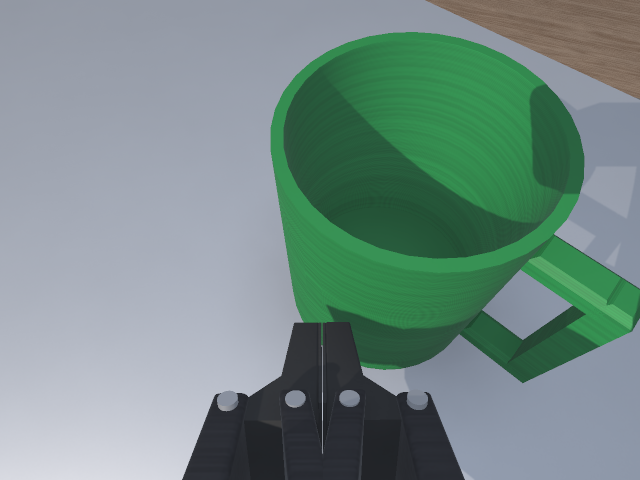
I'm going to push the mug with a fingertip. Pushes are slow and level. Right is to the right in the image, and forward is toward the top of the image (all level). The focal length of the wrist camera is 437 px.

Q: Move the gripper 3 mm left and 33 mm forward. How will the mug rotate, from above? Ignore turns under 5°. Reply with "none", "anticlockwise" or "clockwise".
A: clockwise

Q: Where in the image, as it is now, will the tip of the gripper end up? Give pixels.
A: [314, 251]

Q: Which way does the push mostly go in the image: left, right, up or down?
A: up

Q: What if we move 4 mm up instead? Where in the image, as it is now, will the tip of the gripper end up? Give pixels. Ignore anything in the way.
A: [321, 346]

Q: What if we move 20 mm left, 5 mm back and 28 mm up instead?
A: [239, 343]

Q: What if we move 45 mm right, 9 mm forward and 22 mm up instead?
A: [490, 294]

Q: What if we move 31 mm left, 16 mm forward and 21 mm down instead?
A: [237, 320]

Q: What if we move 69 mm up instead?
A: [321, 240]

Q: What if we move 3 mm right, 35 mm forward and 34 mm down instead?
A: [329, 285]

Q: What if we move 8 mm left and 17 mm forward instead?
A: [296, 295]

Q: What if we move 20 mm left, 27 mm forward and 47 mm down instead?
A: [276, 314]
